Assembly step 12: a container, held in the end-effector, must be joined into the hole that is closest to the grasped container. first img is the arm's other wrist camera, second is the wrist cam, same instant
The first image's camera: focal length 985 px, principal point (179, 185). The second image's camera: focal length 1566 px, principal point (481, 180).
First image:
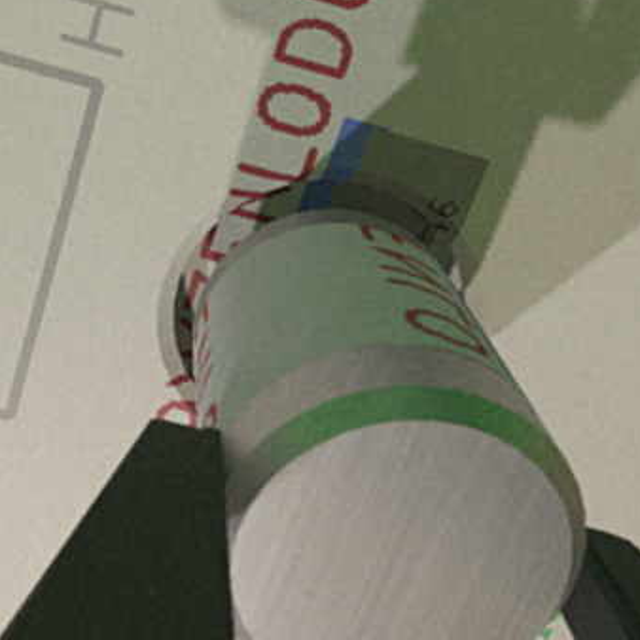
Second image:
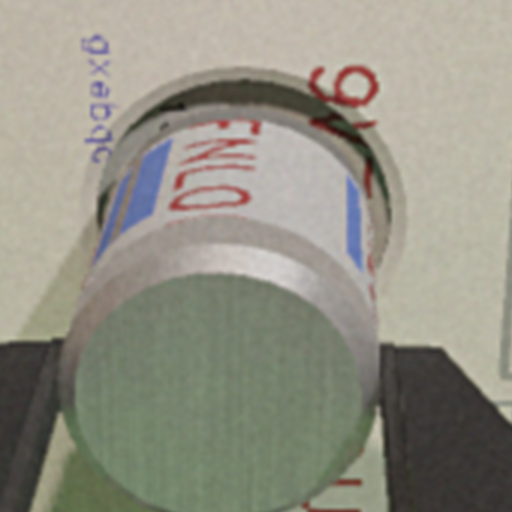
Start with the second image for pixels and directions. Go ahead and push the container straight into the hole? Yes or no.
Yes. It's lined up and straight, so push it straight in.
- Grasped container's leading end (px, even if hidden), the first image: (322, 324)
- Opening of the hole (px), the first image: (320, 323)
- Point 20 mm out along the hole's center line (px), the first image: (345, 411)
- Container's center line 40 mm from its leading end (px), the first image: (392, 541)
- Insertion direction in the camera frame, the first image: [0.00, -0.33, 0.94]
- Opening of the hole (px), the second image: (244, 221)
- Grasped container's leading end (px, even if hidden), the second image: (243, 223)
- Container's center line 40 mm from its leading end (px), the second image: (221, 383)
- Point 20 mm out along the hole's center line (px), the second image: (237, 292)
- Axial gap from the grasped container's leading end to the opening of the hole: 0.04 cm
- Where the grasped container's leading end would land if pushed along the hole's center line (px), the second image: (243, 221)
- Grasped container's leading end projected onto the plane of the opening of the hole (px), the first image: (321, 323)
